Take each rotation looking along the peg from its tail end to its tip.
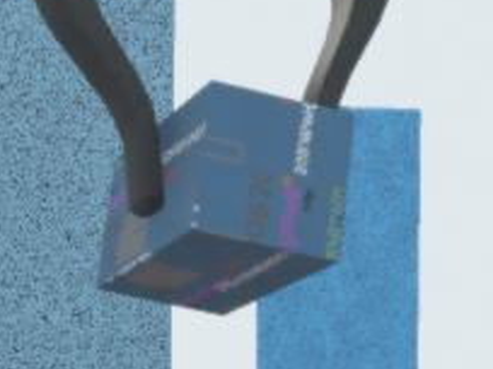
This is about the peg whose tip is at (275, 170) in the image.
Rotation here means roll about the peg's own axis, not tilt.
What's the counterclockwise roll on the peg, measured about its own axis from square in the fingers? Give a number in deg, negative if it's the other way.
+13
